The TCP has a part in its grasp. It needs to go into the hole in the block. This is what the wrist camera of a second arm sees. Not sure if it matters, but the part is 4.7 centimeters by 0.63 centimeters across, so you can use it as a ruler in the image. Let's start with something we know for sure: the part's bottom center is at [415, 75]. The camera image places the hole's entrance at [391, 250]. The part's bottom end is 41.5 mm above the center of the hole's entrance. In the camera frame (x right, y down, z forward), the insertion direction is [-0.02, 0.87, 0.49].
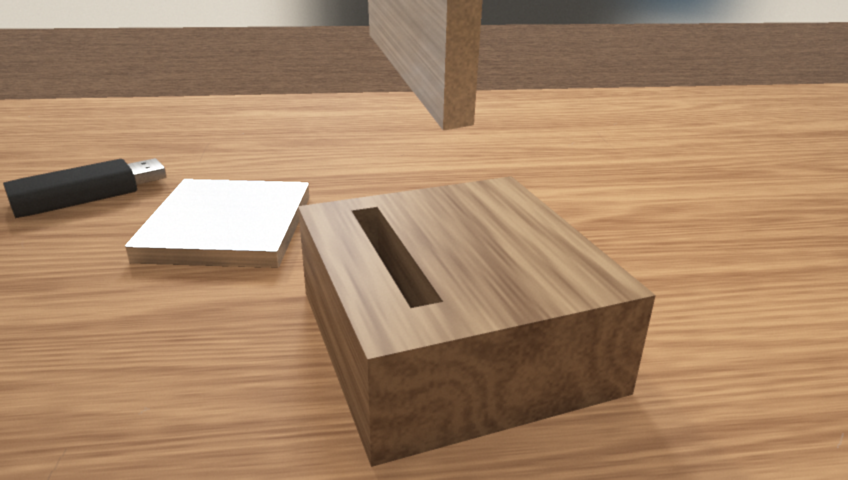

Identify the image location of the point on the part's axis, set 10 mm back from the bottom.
[415, 29]

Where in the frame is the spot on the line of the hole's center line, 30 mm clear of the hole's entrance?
[390, 130]

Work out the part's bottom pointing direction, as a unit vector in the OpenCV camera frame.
[-0.01, 0.77, 0.64]

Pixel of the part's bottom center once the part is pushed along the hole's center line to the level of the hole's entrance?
[414, 246]

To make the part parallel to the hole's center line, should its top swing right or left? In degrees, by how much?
Right, 1°

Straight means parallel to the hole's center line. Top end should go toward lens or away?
away

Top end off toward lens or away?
toward

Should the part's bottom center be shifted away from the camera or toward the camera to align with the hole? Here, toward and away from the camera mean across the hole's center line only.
Toward

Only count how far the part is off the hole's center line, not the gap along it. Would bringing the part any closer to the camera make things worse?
No

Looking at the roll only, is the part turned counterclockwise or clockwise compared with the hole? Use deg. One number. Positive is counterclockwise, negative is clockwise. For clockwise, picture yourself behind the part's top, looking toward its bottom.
0

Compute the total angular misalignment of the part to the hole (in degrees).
11°
